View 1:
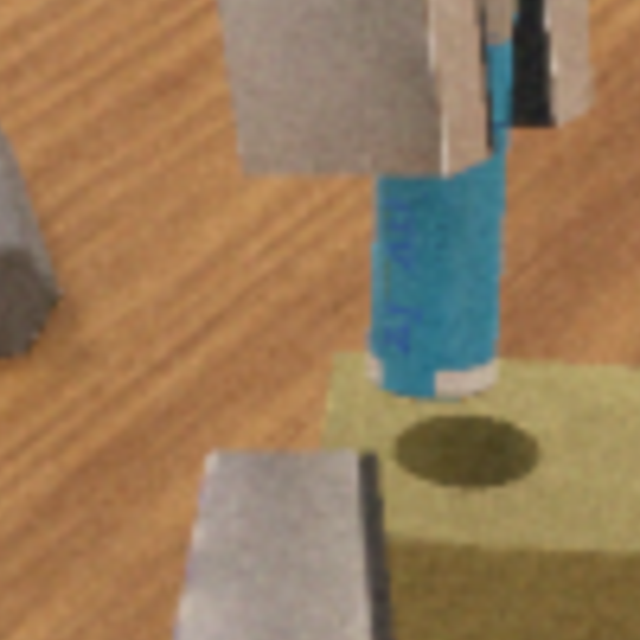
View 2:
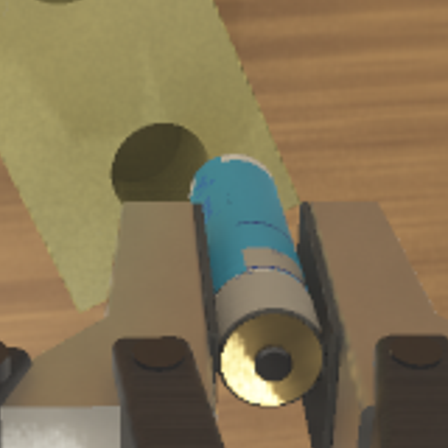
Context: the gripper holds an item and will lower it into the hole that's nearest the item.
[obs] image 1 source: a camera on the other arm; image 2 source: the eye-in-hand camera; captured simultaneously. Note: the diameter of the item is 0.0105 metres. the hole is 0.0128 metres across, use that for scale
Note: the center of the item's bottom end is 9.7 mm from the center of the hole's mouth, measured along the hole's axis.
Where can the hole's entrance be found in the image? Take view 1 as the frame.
(467,450)
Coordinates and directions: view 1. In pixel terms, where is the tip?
(431,382)
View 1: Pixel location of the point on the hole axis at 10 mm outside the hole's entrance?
(471,346)
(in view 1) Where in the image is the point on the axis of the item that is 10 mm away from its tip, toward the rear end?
(436,265)
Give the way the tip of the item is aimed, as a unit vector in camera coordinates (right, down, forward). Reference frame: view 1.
[-0.04, 0.95, 0.31]
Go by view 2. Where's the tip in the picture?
(232,193)
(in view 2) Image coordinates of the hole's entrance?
(160,171)
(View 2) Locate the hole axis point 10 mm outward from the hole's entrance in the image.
(177,194)
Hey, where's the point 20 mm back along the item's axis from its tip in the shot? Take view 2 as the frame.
(247,258)
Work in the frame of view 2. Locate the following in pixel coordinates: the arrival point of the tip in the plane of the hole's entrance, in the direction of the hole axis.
(213,171)
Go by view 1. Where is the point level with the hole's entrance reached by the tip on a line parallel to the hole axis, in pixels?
(427,484)
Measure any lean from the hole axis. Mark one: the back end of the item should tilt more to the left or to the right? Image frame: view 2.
right
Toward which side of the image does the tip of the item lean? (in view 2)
Right
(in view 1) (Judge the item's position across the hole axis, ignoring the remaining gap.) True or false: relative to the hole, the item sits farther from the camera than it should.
False
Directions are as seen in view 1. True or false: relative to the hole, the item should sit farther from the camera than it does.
True
